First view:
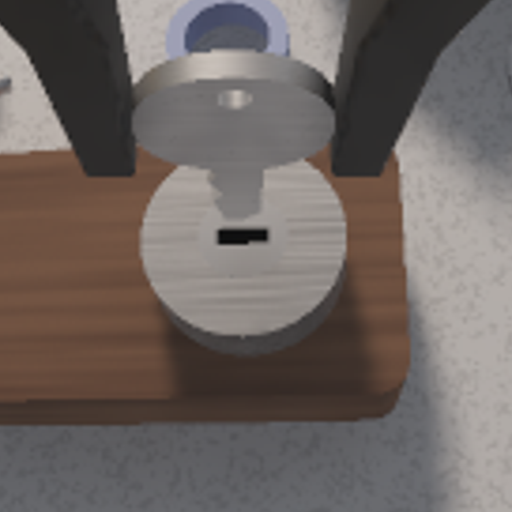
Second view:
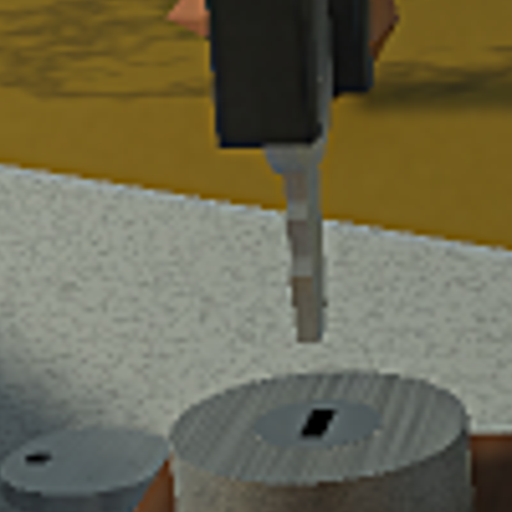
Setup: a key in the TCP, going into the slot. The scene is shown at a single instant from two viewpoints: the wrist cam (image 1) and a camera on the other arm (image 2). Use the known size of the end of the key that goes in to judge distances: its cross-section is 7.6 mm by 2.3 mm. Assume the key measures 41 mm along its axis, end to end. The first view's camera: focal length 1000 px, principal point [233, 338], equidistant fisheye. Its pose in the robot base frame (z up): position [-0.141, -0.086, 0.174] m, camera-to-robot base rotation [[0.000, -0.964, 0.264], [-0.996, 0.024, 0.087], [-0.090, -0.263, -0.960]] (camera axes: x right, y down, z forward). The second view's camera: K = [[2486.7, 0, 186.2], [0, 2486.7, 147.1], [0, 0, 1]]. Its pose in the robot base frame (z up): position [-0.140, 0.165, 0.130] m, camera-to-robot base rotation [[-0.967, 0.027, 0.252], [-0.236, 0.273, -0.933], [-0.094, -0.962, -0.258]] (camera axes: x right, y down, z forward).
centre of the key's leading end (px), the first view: [233, 213]
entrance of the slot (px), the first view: [242, 236]
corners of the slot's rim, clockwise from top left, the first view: [216, 228], [268, 227], [269, 243], [216, 244]
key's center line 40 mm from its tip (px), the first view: [233, 70]
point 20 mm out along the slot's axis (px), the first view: [230, 181]
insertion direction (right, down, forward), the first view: [0.09, 0.26, 0.96]
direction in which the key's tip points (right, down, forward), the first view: [0.00, 0.26, 0.97]
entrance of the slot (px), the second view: [317, 424]
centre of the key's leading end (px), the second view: [310, 341]
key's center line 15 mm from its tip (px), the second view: [301, 199]
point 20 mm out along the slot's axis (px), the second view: [301, 242]
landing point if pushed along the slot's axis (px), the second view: [317, 426]
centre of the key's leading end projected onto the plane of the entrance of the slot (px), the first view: [239, 236]
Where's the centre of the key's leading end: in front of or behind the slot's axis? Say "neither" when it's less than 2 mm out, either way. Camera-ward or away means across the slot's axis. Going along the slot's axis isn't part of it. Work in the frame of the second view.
neither
